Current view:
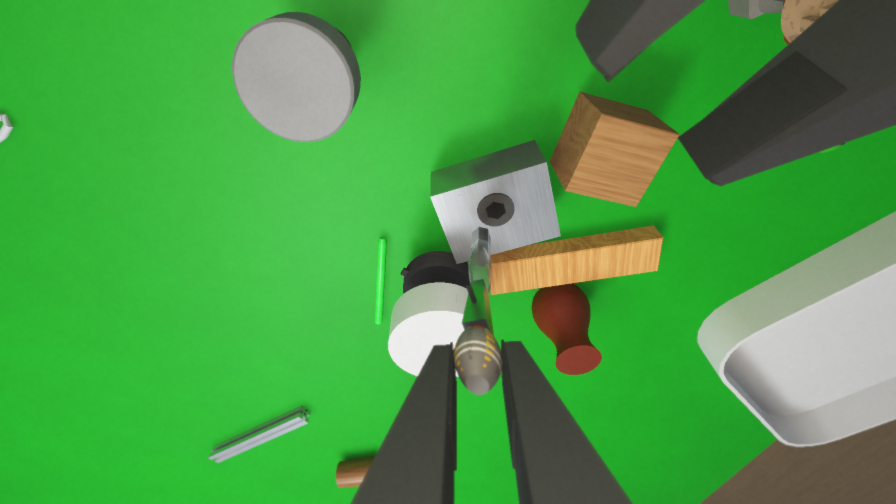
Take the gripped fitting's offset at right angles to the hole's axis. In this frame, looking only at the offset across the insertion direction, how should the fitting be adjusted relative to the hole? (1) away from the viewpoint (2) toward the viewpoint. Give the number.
2
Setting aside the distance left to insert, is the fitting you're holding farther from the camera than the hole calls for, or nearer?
Farther
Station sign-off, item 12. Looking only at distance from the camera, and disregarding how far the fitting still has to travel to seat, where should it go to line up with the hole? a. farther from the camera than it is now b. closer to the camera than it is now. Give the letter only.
b
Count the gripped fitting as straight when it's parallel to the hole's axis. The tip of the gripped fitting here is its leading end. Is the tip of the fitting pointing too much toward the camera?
No
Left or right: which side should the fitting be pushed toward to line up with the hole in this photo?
right
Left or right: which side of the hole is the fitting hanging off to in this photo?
left
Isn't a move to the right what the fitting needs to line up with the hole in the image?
Yes
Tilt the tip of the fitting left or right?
Left
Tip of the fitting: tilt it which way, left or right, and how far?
5° to the left
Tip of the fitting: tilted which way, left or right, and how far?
5° to the right
